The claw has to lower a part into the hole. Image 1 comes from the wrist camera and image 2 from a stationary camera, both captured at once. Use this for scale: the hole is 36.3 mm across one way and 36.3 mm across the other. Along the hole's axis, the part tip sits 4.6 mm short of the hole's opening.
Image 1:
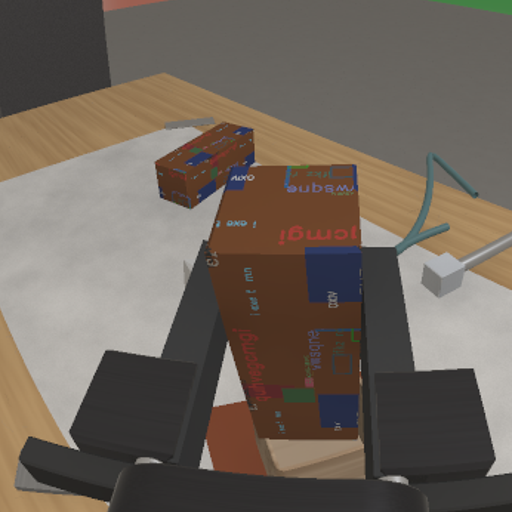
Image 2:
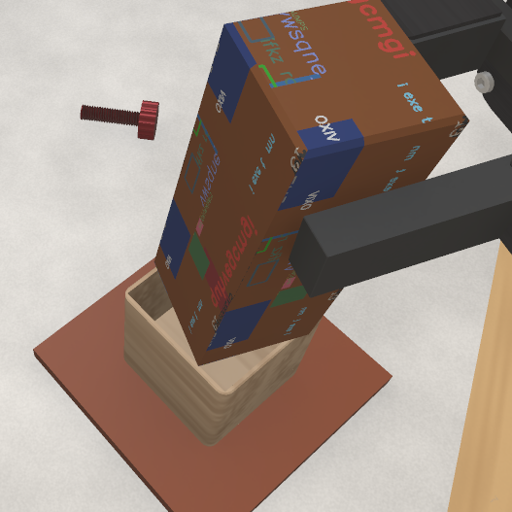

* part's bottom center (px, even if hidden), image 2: x=228, y=299
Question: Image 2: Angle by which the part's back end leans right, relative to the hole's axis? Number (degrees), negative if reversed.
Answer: 6
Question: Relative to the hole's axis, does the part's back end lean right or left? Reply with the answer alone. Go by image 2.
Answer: right
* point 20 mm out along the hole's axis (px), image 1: x=317, y=375
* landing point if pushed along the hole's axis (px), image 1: x=310, y=409
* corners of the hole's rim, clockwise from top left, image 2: x=127, y=293, x=223, y=219, x=323, y=306, x=224, y=391
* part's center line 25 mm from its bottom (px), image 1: x=305, y=361
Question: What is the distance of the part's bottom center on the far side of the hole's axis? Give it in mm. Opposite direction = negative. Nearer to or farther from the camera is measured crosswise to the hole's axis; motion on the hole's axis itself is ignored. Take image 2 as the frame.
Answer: -2.0
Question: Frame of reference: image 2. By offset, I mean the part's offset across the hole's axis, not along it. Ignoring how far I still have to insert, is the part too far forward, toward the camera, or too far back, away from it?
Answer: It's too far forward.
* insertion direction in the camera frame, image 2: [0.04, 0.56, 0.83]
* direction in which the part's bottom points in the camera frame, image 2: [-0.06, 0.54, 0.84]
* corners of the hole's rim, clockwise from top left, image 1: x=250, y=382, x=347, y=359, x=389, y=435, x=280, y=468
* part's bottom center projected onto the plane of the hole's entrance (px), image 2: x=226, y=307
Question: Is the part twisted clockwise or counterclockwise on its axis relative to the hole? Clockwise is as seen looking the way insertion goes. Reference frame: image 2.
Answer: clockwise
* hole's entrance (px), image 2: x=224, y=299
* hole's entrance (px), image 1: x=316, y=410
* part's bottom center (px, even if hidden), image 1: x=310, y=401
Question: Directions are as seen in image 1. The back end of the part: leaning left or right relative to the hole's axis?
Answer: left
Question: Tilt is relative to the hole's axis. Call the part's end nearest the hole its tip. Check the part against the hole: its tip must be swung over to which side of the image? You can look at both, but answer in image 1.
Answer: Left
